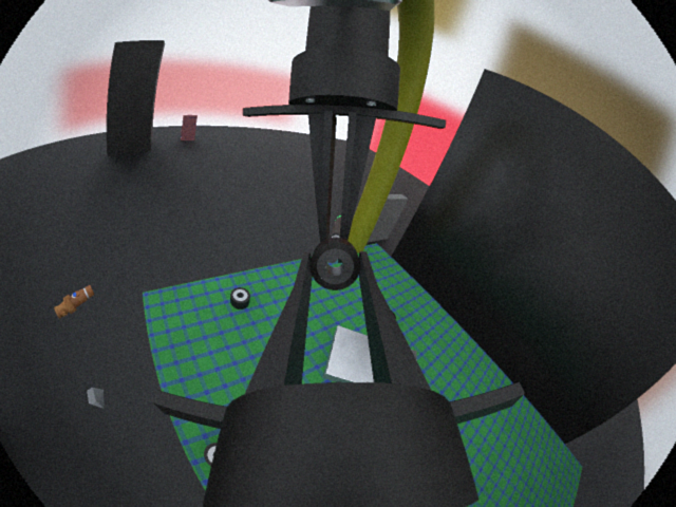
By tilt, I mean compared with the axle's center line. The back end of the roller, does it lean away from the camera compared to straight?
No
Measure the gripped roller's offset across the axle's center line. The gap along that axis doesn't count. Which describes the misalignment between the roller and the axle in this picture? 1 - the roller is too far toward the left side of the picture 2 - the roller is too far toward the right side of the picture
2
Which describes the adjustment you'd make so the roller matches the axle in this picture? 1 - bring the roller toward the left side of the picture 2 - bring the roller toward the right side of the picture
1
